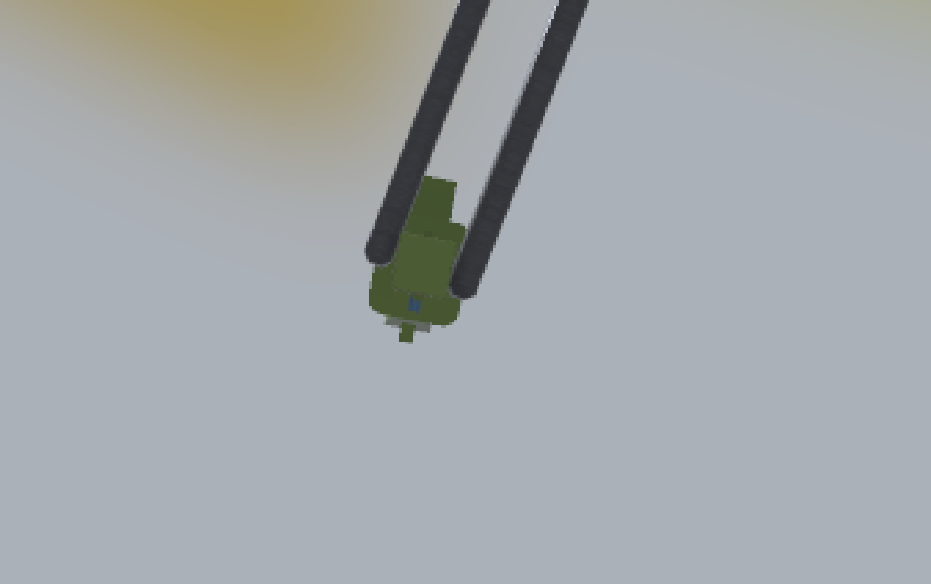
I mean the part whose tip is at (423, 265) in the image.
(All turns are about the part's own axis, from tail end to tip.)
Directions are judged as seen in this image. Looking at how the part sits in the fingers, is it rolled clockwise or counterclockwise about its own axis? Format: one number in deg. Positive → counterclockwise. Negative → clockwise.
+11

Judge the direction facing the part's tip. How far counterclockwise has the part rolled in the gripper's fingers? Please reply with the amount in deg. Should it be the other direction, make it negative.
+11

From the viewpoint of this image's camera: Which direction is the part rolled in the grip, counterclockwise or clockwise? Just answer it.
Counterclockwise

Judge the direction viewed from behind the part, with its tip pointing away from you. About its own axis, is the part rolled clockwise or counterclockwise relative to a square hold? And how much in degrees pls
Clockwise, 11 deg
